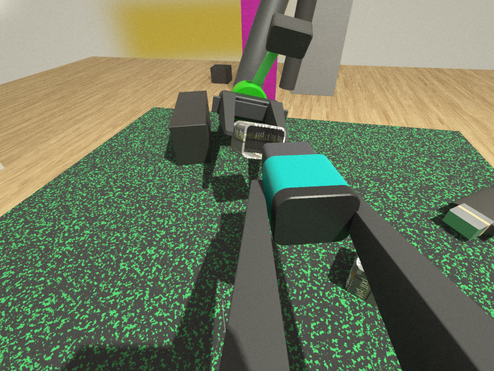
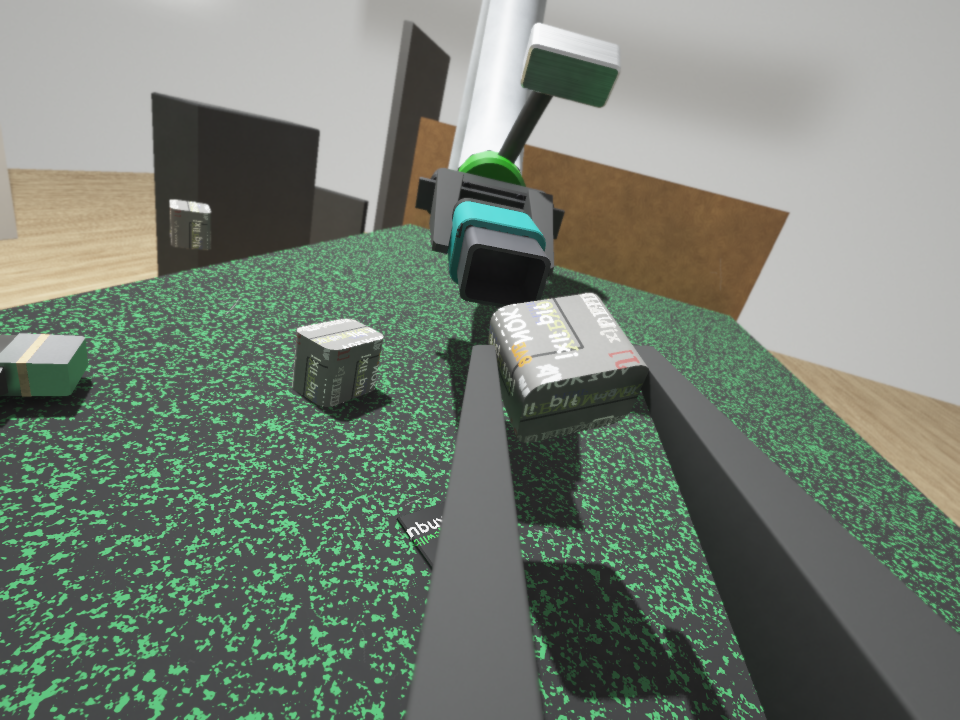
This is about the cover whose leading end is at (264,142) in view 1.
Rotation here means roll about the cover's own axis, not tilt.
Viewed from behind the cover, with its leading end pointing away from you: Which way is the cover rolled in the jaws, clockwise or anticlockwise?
clockwise
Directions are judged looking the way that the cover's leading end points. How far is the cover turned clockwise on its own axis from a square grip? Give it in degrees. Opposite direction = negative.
2.0
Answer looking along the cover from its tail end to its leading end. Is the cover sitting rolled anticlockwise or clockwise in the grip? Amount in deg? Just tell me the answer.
clockwise, 2.0°
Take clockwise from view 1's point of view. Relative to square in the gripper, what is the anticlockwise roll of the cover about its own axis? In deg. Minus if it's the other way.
2.0
